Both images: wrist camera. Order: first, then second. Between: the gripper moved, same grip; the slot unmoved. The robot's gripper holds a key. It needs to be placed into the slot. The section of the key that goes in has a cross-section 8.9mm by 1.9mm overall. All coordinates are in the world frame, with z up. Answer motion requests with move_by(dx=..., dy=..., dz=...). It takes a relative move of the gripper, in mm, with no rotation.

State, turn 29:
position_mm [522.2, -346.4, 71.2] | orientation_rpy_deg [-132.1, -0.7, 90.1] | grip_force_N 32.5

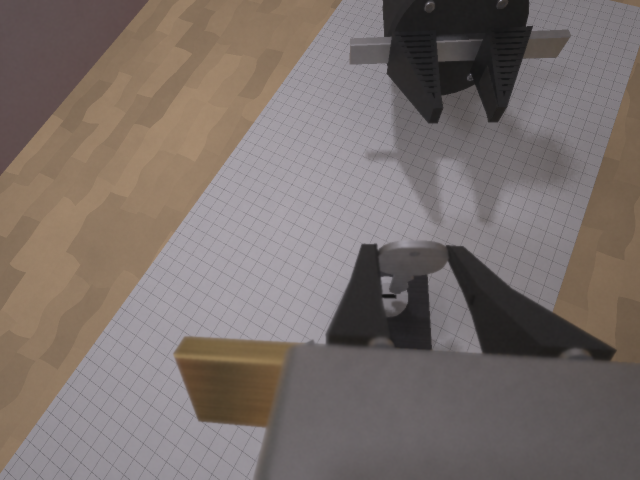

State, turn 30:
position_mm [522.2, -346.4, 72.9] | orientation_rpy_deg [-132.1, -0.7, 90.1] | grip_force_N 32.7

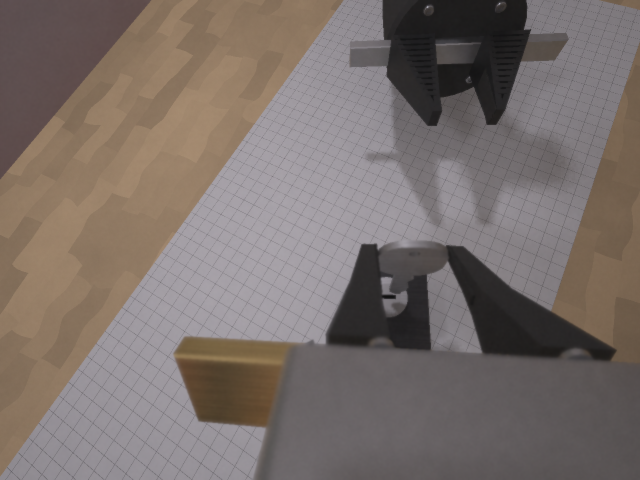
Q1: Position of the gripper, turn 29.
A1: [522.2, -346.4, 71.2]
